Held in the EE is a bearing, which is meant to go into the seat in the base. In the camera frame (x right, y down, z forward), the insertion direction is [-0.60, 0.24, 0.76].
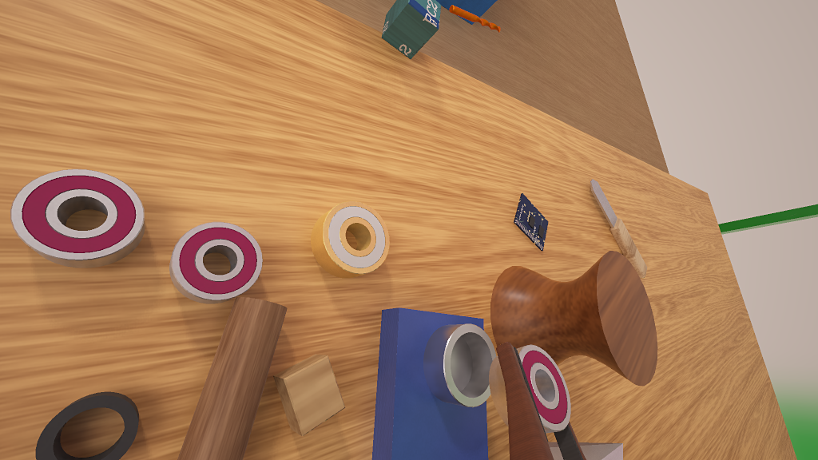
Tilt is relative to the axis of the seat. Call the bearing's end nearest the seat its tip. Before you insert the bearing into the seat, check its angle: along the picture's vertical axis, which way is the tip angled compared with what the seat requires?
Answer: Down
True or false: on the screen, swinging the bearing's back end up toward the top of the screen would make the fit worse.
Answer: True
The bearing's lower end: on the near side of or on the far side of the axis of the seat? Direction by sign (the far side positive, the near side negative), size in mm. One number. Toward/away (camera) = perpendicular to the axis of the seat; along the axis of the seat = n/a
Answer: -8.3
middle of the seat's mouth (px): (472,364)
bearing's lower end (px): (515,392)
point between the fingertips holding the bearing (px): (531,379)
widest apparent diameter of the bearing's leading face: 85 px
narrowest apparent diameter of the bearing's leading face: 45 px
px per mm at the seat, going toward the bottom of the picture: 2.2
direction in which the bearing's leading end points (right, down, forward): [-0.59, 0.50, 0.64]
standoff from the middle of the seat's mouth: 30.7 mm
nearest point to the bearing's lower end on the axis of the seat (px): (527,368)
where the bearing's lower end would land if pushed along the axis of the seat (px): (459,384)
